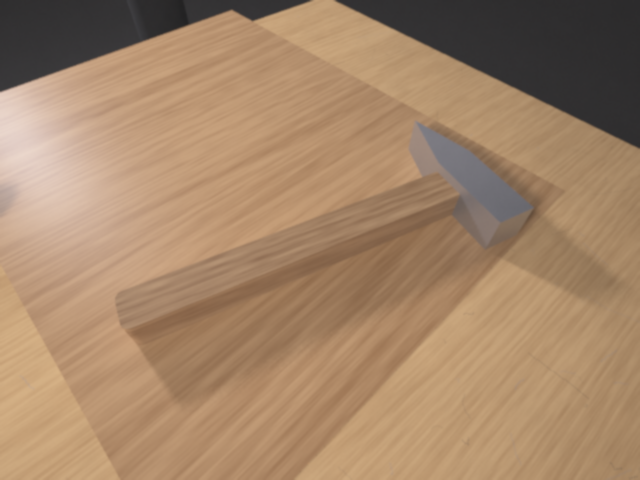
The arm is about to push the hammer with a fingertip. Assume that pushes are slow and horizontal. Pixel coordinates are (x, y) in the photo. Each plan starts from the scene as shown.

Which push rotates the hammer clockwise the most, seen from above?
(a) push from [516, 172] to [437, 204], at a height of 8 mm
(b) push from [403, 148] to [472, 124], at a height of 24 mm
(b)

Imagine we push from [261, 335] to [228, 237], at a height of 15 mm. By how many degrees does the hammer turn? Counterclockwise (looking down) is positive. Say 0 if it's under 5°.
-19

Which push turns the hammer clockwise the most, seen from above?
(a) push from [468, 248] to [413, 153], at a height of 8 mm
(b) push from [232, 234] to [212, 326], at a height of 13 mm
(a)

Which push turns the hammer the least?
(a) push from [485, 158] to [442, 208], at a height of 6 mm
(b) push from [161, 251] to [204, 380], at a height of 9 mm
(a)
